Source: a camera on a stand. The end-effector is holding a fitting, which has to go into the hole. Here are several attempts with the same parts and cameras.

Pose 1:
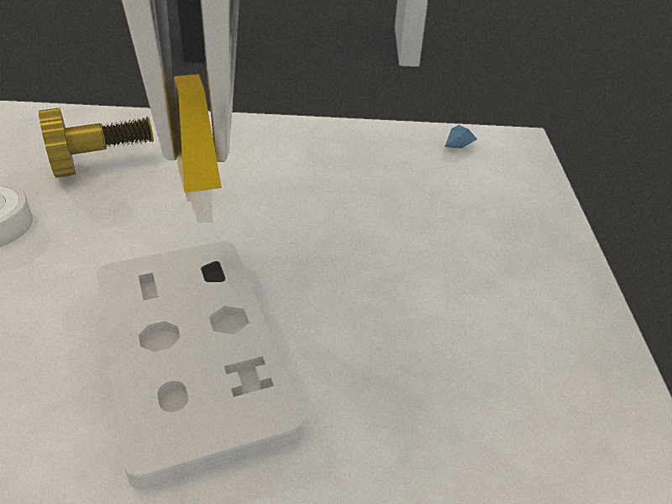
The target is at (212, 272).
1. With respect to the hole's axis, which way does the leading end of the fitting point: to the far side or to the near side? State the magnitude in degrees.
0°

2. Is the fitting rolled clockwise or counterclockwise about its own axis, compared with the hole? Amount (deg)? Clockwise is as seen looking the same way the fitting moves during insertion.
3° clockwise

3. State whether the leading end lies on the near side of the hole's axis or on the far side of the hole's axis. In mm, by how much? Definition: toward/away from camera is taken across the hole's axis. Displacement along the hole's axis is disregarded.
10.8 mm to the far side

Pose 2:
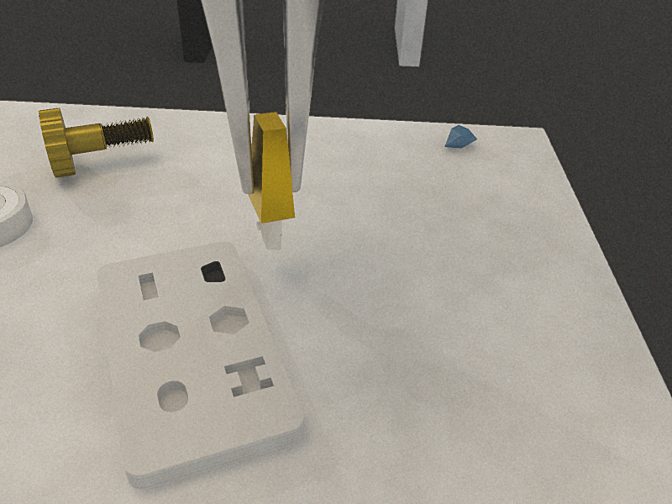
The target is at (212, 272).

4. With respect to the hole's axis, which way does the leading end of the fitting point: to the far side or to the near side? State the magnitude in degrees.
0°

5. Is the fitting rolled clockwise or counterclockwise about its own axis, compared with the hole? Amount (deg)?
1° clockwise

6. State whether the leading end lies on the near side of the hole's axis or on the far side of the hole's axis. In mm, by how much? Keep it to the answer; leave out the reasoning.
8.8 mm to the far side

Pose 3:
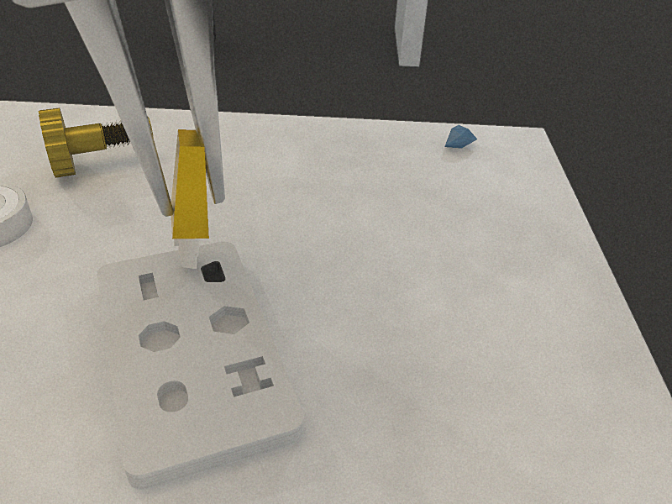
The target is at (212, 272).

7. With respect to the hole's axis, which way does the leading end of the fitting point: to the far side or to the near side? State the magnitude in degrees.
1° to the near side

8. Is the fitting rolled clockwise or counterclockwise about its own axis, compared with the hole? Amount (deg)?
8° clockwise

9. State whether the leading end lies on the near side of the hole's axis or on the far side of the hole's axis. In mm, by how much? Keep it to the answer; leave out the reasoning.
6.8 mm to the far side

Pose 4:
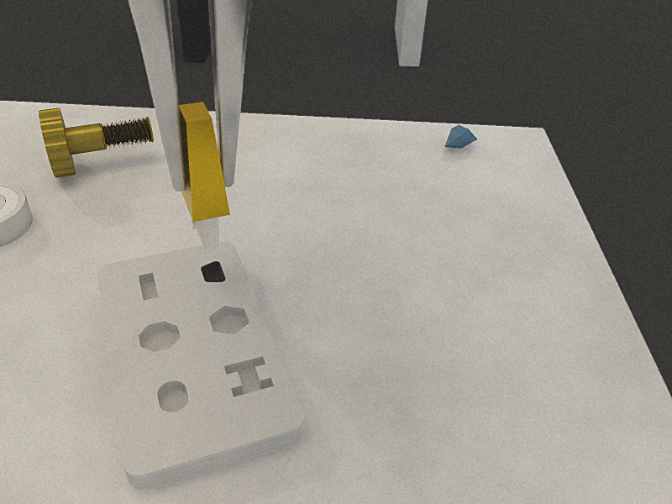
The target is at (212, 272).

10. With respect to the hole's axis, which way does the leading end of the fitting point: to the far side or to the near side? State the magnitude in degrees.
0°

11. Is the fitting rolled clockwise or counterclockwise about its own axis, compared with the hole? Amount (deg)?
1° counterclockwise

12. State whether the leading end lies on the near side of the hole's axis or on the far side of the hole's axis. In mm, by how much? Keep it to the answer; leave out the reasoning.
0.4 mm to the near side

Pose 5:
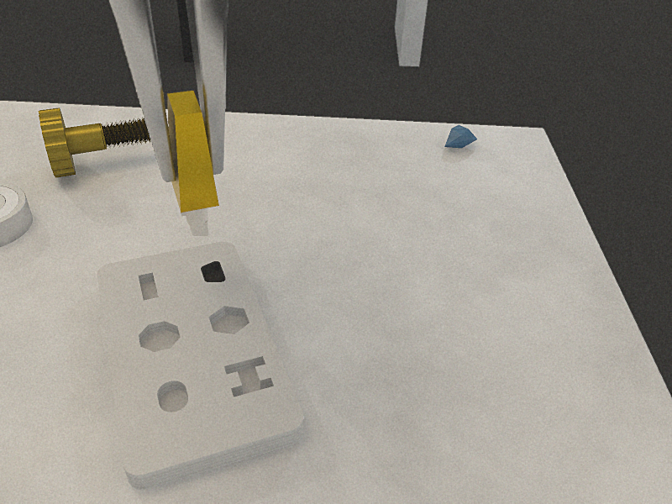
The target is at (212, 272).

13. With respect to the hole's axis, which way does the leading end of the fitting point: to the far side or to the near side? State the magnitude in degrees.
7° to the far side

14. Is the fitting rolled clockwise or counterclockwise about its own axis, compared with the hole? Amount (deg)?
0°

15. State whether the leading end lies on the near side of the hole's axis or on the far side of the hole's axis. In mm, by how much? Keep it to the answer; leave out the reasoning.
1.1 mm to the far side

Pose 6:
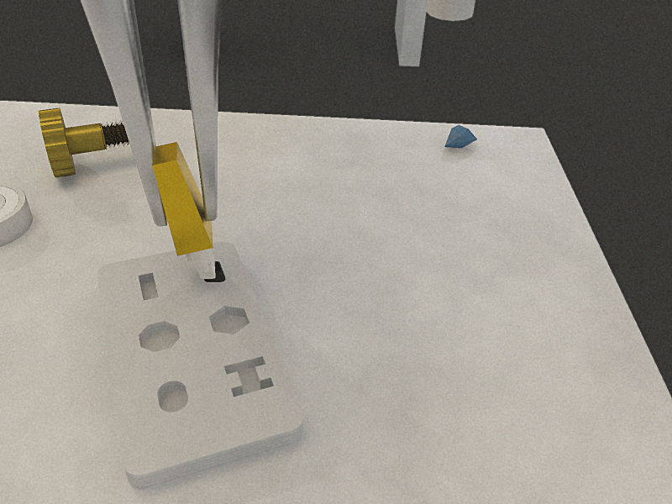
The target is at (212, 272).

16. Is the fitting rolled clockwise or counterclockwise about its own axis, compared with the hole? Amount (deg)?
10° clockwise

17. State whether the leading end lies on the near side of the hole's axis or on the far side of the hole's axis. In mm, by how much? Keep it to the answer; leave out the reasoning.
0.8 mm to the near side

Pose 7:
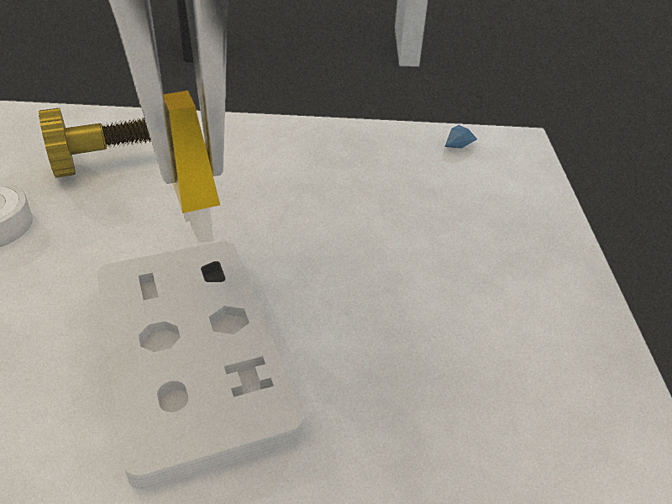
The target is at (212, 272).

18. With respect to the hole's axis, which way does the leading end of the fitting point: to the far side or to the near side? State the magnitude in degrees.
1° to the near side

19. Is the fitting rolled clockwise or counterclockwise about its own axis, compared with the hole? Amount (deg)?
0°

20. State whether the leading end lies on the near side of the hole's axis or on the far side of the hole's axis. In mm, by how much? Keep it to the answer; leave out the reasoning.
1.1 mm to the near side
